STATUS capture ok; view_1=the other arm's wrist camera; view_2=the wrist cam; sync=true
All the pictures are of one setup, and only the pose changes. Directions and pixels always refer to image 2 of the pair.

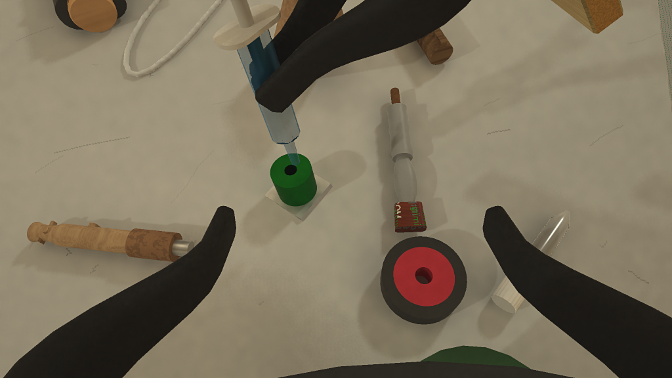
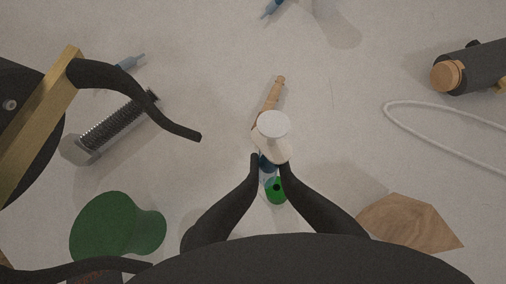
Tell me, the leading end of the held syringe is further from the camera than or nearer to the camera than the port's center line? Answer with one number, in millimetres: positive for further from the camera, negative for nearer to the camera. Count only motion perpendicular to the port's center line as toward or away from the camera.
-2
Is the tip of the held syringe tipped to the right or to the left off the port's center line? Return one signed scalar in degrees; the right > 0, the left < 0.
-6.8
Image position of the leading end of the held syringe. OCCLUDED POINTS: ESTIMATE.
(266, 186)
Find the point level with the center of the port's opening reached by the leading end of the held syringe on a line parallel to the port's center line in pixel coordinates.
(267, 192)

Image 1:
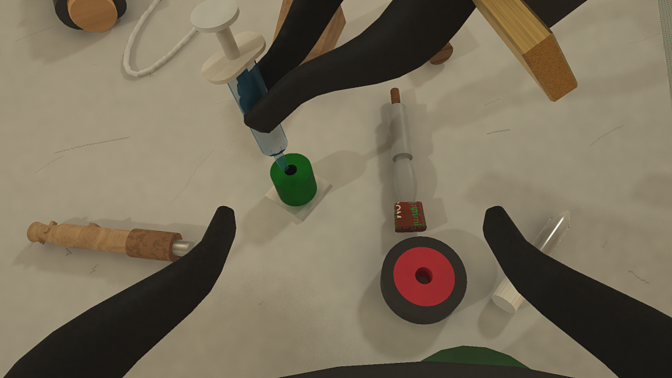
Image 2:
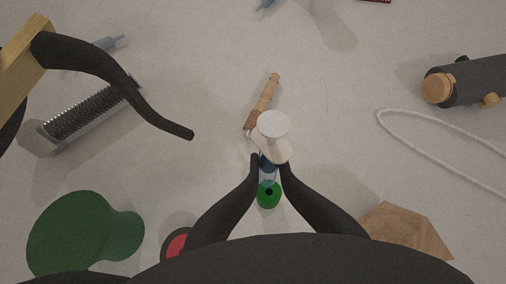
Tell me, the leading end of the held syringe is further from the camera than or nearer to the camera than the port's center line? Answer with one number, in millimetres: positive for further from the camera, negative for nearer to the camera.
+2
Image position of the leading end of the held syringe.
(266, 186)
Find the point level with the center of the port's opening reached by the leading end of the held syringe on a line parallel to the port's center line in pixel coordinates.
(265, 188)

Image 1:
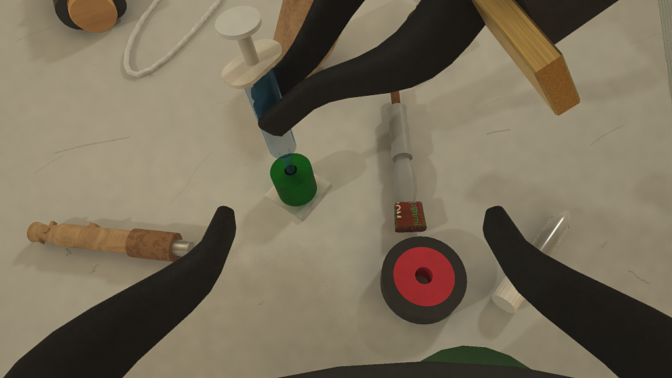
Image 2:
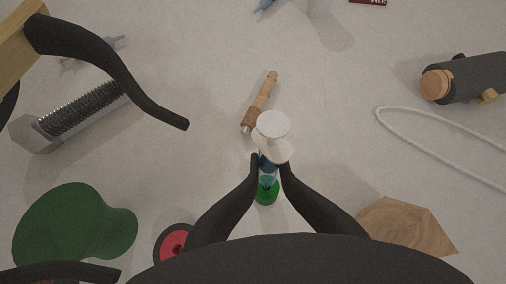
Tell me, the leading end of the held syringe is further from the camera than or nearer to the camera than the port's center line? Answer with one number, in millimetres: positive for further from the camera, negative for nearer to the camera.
0
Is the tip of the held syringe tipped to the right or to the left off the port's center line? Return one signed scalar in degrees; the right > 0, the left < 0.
+0.1
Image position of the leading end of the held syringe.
(266, 186)
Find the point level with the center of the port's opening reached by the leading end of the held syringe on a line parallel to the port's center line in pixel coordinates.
(266, 186)

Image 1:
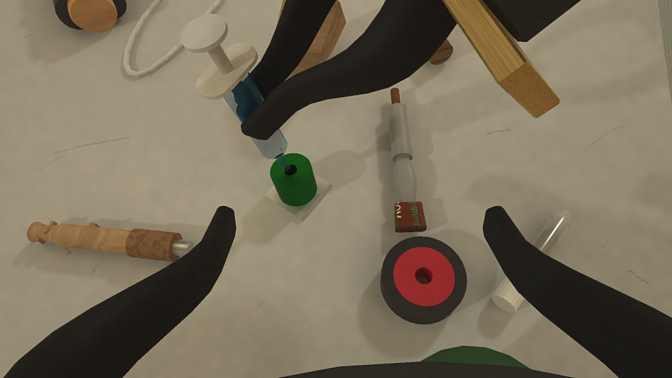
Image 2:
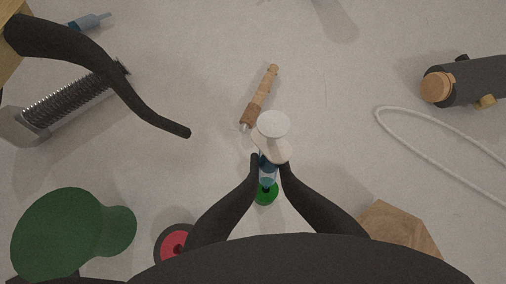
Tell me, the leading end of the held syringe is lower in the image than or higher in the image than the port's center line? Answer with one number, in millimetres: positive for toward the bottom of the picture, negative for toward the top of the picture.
-1
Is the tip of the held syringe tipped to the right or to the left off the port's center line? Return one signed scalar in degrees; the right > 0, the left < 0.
+2.9
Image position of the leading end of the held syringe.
(266, 186)
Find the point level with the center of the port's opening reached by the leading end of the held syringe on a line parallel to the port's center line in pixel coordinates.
(265, 187)
